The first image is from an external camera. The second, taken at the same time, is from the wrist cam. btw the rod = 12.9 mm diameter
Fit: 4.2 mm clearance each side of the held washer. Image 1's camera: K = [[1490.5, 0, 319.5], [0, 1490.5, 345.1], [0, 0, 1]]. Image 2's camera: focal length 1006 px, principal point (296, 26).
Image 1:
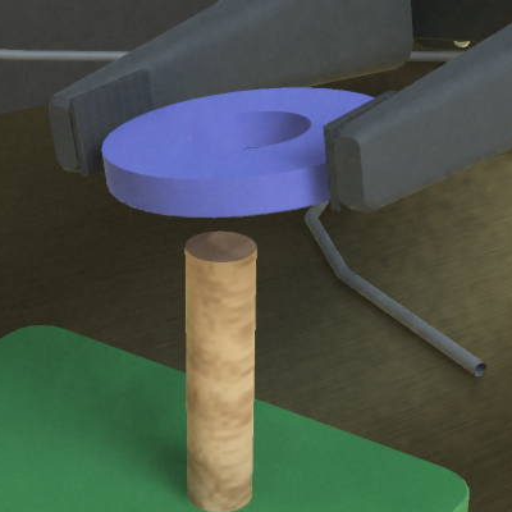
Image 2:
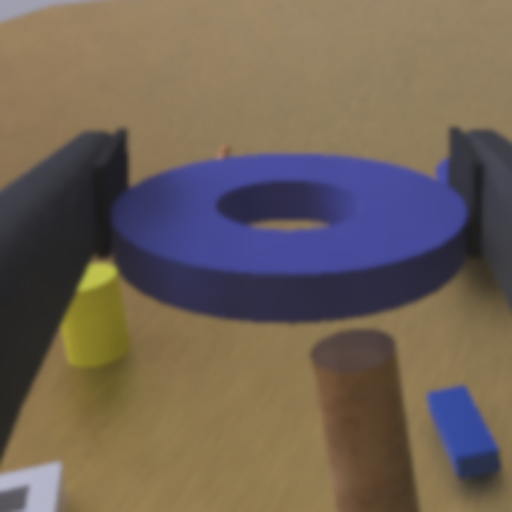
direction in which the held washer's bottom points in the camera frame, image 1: [0.09, 0.90, 0.42]
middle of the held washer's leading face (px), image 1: (253, 165)
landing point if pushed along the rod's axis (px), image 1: (252, 256)
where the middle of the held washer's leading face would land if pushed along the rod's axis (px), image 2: (307, 356)
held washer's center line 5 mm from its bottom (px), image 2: (289, 213)
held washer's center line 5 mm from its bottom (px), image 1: (250, 138)
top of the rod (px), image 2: (353, 349)
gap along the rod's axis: 17.4 mm
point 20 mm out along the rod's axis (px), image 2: (333, 222)
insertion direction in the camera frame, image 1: [-0.04, 0.87, 0.49]
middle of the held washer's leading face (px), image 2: (289, 246)
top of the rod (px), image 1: (220, 246)
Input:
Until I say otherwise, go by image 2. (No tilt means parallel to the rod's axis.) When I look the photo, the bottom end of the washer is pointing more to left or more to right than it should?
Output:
left
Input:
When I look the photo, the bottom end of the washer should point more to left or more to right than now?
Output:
right
